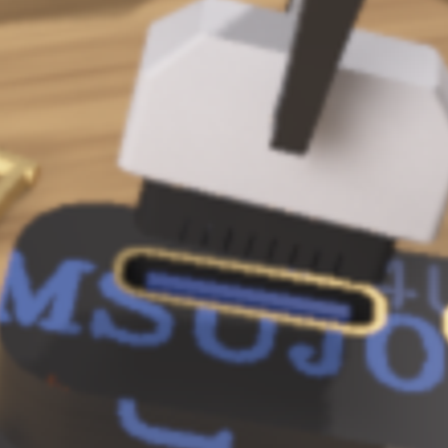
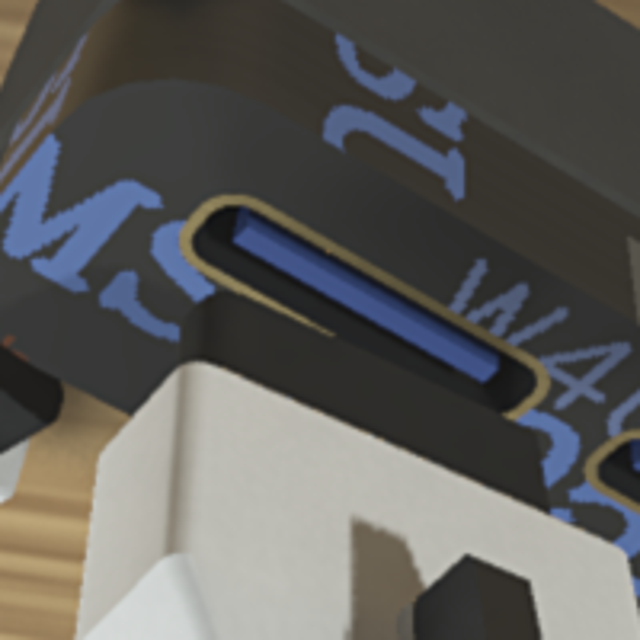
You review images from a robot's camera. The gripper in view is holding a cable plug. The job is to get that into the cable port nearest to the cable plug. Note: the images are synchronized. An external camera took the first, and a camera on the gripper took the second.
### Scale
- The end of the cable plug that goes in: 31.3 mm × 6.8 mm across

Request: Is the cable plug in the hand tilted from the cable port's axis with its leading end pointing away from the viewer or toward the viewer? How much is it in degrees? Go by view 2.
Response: 0°
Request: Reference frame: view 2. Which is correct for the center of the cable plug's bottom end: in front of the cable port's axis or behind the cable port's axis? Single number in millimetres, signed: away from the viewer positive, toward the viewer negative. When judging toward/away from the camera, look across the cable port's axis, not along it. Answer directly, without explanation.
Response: 0.0
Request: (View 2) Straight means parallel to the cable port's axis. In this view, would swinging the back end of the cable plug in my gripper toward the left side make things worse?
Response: No
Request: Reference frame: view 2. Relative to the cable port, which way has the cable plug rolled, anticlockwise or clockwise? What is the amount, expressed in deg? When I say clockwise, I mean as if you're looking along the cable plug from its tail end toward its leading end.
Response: 0°
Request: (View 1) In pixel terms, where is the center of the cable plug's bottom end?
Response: (258, 245)
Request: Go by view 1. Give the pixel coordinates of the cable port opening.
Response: (248, 290)
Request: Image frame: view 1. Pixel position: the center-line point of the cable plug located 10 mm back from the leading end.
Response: (277, 181)
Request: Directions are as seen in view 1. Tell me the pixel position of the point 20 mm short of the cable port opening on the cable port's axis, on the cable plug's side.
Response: (271, 163)
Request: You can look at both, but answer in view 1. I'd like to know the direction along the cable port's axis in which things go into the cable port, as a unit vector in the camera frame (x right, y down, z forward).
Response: [-0.06, 0.82, 0.57]
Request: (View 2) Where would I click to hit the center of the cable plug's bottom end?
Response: (364, 386)
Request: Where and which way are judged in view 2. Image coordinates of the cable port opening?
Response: (367, 313)
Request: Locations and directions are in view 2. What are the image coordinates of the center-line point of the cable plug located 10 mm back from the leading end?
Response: (370, 502)
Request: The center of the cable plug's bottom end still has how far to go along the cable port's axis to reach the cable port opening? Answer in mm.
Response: 7.1 mm
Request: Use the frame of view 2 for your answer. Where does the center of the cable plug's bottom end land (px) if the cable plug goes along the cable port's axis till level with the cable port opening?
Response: (370, 314)
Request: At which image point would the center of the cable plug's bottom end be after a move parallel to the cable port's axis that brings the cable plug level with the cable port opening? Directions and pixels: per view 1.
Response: (250, 289)
